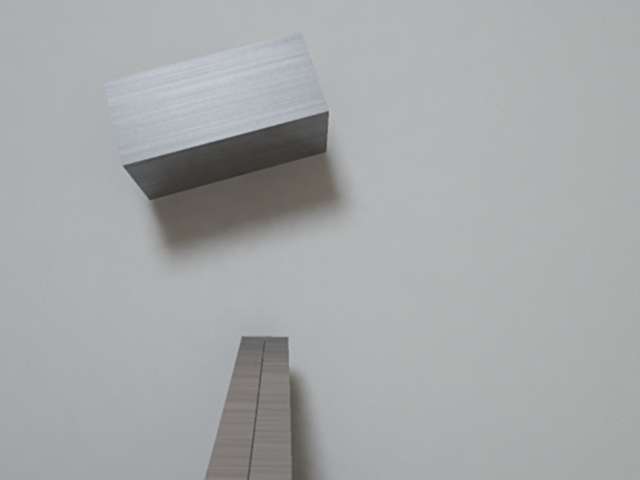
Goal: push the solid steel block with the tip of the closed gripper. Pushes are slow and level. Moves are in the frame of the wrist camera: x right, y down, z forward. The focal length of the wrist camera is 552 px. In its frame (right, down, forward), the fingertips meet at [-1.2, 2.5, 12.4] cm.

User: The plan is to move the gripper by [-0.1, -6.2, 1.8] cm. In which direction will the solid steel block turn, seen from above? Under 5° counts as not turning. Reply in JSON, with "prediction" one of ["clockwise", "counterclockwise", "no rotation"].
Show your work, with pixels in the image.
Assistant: The push goes from [266, 348] to [268, 95].
In the image, it goes mostly up.
The center of mass is at [222, 119]. Projected to the push's height, it's at [225, 128].
The push's line passes right of the center of mass.
Pushing up, right of the center of mass, turns it counterclockwise.
Answer: {"prediction": "counterclockwise"}
